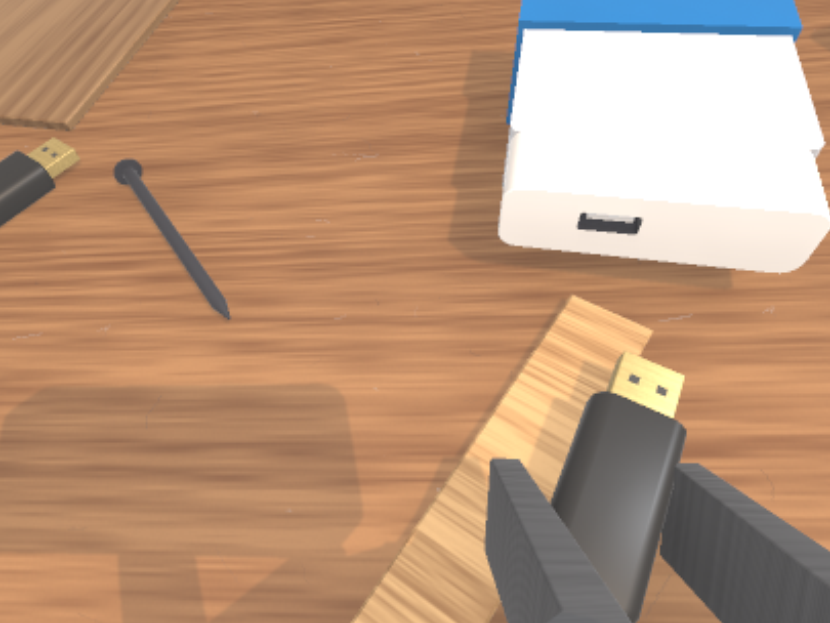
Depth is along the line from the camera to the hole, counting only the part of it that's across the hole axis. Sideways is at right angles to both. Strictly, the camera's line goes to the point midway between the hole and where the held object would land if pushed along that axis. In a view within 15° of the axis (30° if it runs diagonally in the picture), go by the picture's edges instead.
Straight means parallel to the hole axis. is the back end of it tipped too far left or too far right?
left
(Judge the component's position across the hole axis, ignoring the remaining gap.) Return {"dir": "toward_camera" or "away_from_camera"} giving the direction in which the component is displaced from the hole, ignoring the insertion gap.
{"dir": "away_from_camera"}
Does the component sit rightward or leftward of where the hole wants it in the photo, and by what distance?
Rightward, 7.2 mm
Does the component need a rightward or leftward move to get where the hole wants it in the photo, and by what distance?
Leftward, 7.2 mm
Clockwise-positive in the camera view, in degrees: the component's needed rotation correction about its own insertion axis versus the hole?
-7°
